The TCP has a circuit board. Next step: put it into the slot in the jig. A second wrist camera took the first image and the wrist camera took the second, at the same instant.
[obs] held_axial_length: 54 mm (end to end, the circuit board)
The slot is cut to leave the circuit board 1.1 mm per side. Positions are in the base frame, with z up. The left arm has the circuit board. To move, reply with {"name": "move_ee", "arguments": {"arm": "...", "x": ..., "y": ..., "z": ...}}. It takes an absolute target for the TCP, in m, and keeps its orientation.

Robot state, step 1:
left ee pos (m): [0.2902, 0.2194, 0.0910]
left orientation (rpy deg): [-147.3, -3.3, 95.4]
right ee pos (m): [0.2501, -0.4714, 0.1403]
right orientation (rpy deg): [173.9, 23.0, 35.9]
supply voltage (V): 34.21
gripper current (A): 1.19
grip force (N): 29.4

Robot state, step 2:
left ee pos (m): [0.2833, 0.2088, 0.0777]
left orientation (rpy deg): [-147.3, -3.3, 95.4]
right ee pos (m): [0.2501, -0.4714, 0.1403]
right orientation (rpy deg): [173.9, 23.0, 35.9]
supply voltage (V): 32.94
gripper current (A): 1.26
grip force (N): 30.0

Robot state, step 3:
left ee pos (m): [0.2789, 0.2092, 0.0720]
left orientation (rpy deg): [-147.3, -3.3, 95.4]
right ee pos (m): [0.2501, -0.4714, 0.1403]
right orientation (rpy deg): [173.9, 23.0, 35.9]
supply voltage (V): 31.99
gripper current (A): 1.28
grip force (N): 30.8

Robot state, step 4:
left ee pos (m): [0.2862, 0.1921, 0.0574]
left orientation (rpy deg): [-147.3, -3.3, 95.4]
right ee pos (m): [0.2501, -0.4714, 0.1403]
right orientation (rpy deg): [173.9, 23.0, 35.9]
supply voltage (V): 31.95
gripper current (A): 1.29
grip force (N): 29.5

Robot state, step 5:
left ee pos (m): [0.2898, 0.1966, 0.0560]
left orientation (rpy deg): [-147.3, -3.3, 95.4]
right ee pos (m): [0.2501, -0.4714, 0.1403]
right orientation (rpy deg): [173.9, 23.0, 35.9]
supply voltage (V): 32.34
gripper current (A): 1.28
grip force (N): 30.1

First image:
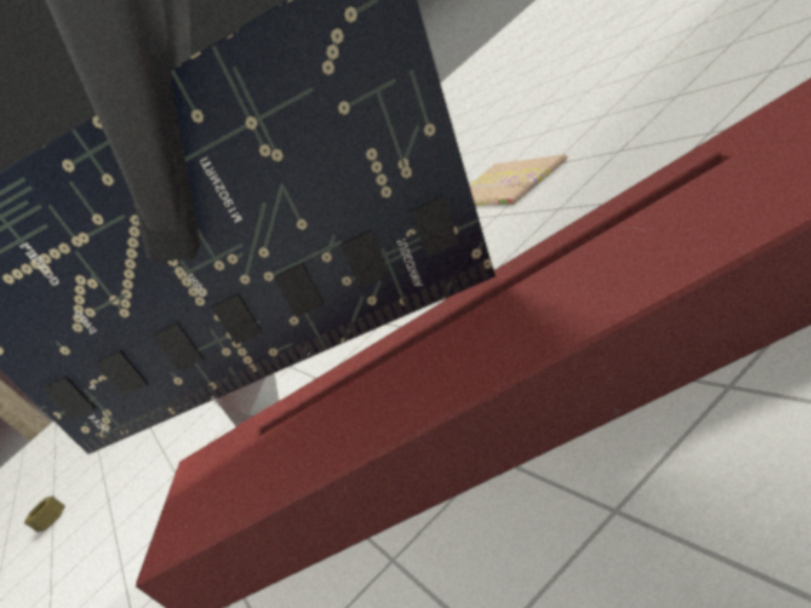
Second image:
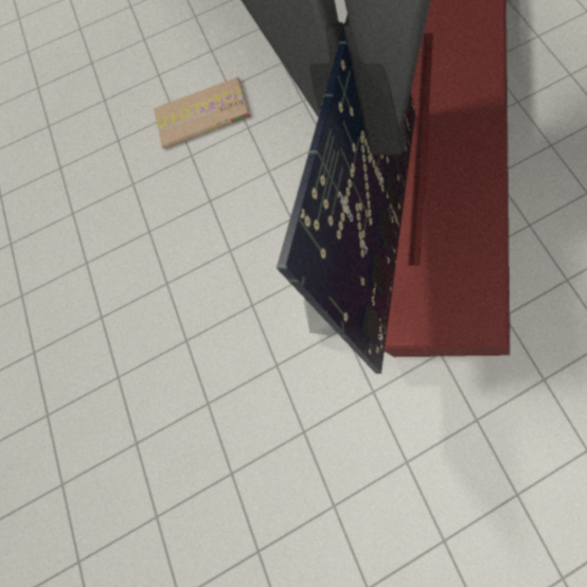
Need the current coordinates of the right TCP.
[0.2501, -0.4714, 0.1403]

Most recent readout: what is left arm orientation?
[-147.3, -3.3, 95.4]

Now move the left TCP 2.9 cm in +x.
{"name": "move_ee", "arguments": {"arm": "left", "x": 0.3188, "y": 0.1966, "z": 0.0560}}
